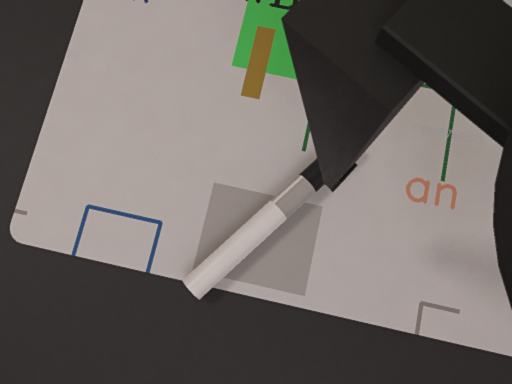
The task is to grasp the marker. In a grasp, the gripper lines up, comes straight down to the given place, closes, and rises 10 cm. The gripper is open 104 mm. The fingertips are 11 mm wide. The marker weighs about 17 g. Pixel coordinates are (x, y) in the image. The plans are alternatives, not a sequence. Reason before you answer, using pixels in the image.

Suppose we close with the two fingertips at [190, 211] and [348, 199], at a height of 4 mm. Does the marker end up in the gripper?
Way in: clear.
The fingers overlap it by 12 mm from their tips.
Width at the pads: 34 mm
Once gripped, the pads press on it head-on.
Weight: about 17 g
Center of mass: [273, 214], 11 mm horizontally from the middle of where it's gripped
The pads can hold that.
Answer: Yes

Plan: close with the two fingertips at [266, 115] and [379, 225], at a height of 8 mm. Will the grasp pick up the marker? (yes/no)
Way in: clear.
The fingers overlap it by 8 mm from their tips.
Width at the pads: 15 mm
Once gripped, the pads press on it about 5° from head-on.
Weight: about 17 g
Center of mass: [273, 214], 44 mm horizontally from the middle of where it's gripped
The pads can hold that.
Answer: yes
